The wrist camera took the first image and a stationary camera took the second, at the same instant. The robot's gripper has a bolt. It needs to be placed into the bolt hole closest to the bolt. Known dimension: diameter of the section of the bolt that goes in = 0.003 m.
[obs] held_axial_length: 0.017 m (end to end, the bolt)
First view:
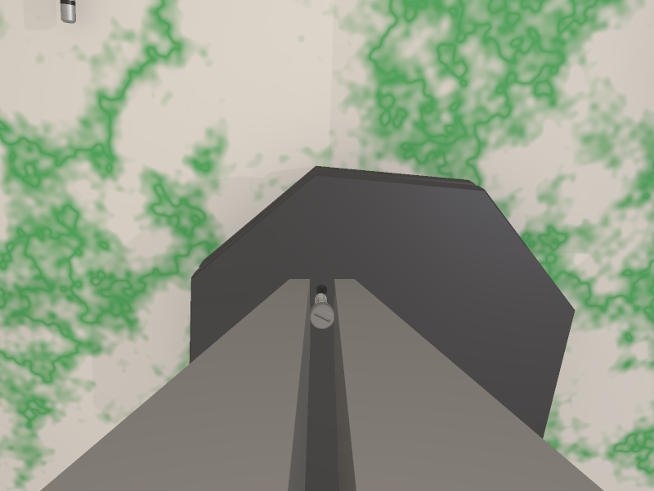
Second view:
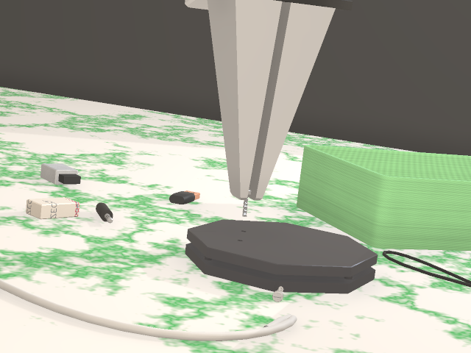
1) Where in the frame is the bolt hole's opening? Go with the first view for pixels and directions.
[321, 290]

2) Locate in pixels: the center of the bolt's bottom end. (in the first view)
[320, 298]

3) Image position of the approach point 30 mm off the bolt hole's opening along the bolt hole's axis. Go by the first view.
[321, 339]

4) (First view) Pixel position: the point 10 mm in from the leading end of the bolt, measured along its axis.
[321, 309]

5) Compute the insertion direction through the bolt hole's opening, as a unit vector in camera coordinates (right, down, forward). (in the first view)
[0.00, -0.29, 0.96]

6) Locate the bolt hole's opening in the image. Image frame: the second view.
[243, 231]

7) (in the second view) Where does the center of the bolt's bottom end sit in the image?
[244, 216]

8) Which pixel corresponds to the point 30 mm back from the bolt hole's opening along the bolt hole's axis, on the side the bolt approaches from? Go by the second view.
[249, 183]

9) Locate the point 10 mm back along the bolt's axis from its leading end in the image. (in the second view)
[245, 200]

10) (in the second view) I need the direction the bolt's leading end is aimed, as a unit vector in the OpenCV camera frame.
[-0.08, 1.00, 0.03]

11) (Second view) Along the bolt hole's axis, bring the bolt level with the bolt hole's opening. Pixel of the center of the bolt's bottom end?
[242, 230]

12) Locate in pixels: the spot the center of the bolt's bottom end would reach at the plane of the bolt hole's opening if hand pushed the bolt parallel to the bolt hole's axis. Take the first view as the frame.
[320, 286]

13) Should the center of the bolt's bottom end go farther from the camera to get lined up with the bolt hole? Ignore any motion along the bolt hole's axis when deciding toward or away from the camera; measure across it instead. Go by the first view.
Yes

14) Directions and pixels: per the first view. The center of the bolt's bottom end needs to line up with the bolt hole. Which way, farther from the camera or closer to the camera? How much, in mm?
1.1 mm farther

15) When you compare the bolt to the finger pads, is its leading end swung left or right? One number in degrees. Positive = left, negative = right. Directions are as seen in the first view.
1

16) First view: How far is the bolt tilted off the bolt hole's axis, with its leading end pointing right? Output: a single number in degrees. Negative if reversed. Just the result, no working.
-1

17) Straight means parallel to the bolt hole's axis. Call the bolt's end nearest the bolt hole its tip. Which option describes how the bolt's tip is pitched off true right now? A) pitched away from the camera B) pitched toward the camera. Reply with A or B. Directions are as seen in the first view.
A

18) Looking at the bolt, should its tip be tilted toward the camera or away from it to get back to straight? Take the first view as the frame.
toward
